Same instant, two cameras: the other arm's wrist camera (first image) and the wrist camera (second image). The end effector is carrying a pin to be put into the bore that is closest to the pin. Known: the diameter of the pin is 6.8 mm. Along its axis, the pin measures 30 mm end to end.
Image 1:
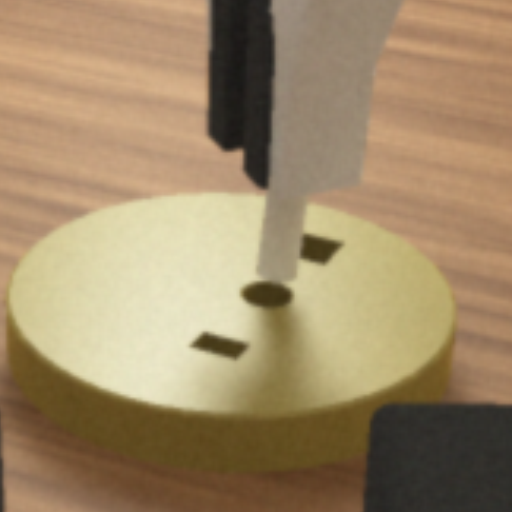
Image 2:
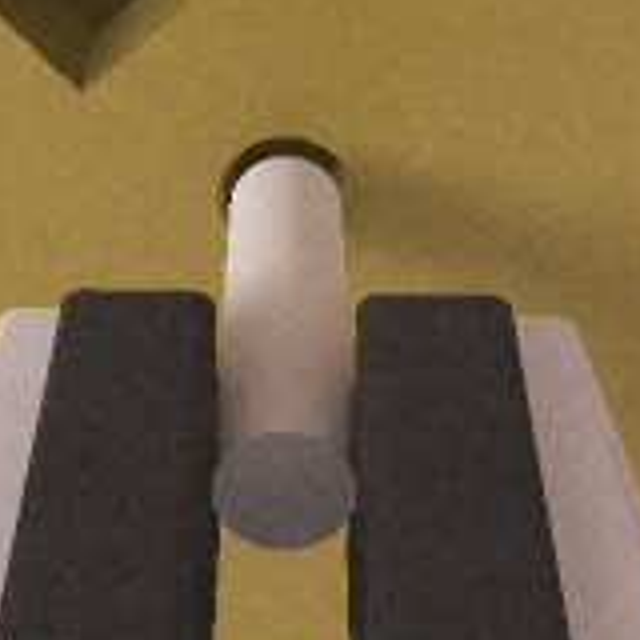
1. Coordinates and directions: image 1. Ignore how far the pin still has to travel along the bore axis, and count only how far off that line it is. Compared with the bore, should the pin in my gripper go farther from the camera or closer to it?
It should go closer to the camera.
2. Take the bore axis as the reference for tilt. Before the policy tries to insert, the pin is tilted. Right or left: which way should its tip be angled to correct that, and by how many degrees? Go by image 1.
Right, 4 degrees
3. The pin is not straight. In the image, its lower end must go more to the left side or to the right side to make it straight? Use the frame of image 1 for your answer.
right
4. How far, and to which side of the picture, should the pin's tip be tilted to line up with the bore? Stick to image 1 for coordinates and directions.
4° to the right
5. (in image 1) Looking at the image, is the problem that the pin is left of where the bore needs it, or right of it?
It's right of it.
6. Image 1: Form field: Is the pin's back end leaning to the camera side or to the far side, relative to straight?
The back end leans 2° to the far side.
